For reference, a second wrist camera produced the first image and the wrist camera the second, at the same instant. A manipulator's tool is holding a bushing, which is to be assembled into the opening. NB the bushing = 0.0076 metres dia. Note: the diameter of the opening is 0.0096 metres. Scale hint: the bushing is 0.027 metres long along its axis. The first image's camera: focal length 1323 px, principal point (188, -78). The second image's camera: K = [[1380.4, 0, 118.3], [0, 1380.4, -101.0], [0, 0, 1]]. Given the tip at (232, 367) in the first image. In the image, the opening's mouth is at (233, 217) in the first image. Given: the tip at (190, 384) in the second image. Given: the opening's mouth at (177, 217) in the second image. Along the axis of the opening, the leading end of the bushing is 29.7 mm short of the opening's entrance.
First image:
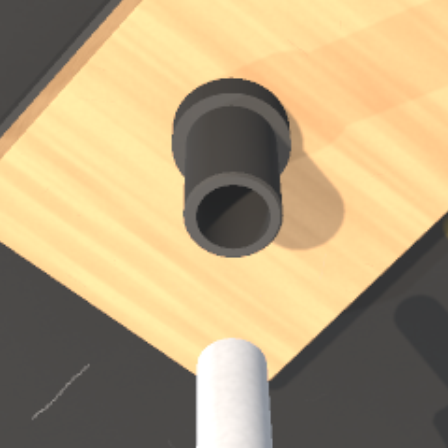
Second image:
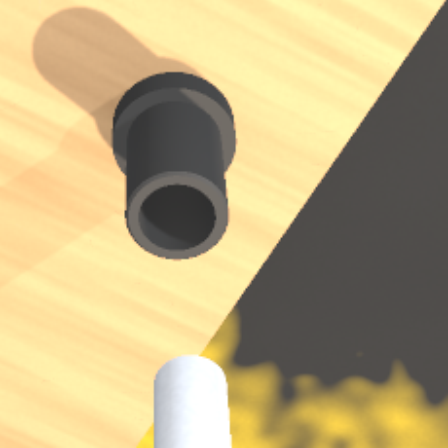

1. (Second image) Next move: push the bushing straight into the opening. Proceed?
Yes. It's lined up and straight, so push it straight in.
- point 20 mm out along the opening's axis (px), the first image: (235, 315)
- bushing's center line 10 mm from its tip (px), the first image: (234, 433)
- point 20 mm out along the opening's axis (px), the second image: (181, 321)
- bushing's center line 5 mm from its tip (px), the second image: (191, 418)
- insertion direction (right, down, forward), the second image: [0.02, -0.35, 0.94]
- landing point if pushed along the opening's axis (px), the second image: (182, 221)
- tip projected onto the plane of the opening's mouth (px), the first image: (228, 212)

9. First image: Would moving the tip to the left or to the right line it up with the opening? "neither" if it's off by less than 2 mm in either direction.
neither
